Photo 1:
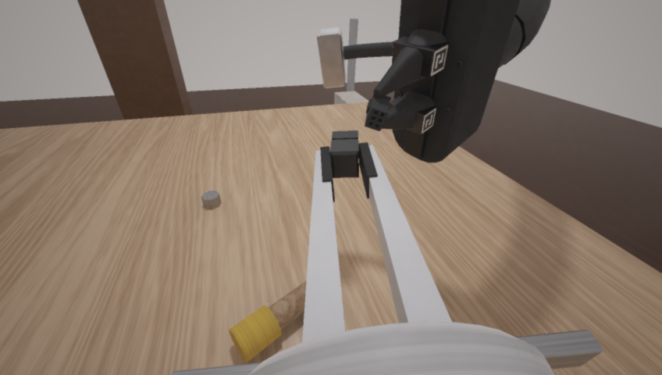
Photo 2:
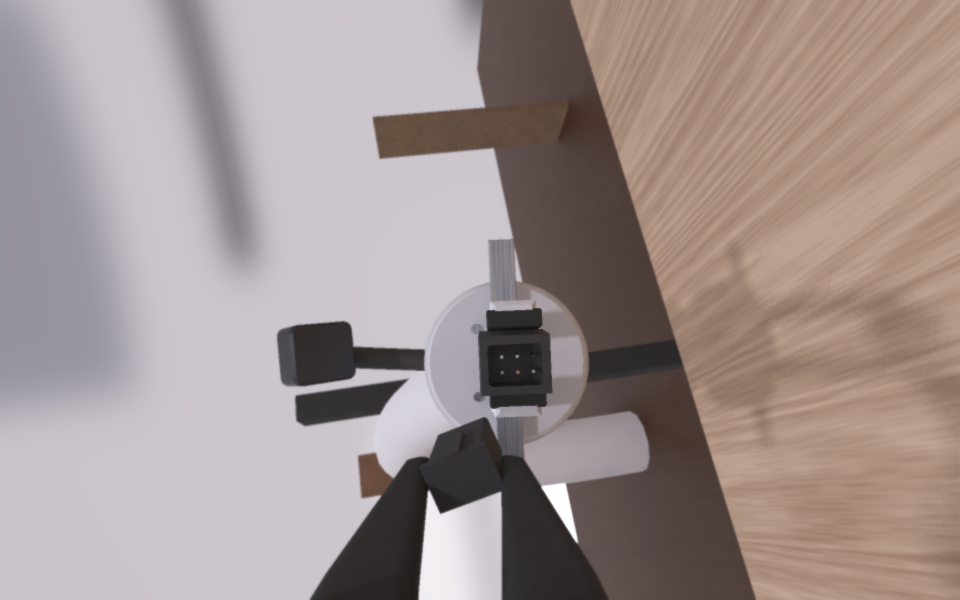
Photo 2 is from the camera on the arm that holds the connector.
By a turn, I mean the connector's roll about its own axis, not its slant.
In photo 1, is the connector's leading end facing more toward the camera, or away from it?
Toward

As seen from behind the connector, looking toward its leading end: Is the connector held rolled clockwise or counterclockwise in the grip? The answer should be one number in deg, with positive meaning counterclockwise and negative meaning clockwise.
20

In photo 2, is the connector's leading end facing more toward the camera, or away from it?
Away

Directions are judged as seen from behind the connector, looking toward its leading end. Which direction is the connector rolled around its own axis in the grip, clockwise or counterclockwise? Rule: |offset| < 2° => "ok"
Counterclockwise

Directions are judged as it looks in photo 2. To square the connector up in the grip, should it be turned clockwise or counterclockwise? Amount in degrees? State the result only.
Clockwise, 20°

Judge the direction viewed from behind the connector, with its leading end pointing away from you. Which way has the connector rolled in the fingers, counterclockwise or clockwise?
Counterclockwise
